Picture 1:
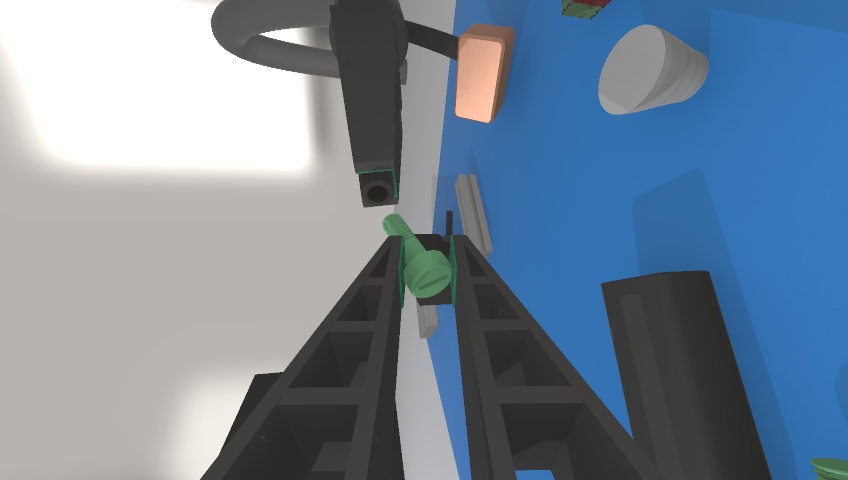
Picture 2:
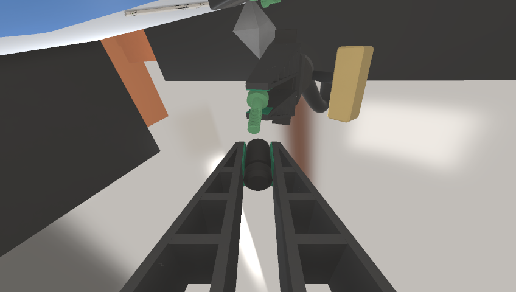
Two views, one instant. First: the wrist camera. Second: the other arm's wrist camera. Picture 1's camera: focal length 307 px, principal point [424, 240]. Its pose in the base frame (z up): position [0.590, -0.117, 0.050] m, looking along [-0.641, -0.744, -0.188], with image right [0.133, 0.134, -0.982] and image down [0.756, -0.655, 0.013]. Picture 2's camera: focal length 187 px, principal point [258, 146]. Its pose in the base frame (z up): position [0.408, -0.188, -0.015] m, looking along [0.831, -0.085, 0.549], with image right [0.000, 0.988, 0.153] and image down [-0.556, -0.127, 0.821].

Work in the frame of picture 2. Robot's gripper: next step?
Swing the held object's tail end 5° left and 20° to the far side, pivoting on its tip. Move the held object 0.0028 m right and 0.0042 m to the far side. Then guide it straight in.
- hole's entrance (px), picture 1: [377, 194]
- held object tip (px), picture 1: [391, 221]
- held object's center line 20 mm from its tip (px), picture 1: [415, 255]
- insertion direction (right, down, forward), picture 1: [-0.13, -0.76, 0.64]
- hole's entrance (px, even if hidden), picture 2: [258, 147]
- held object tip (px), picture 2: [253, 130]
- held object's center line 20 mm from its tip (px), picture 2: [256, 107]
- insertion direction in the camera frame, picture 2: [0.00, 0.56, -0.83]
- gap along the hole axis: 0.0132 m
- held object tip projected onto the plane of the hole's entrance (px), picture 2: [253, 141]
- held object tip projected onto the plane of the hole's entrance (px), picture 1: [389, 198]
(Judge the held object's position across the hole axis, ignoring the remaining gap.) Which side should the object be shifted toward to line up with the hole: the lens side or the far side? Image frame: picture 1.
the lens side
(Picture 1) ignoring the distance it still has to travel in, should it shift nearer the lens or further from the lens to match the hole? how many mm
nearer the lens, 2.5 mm
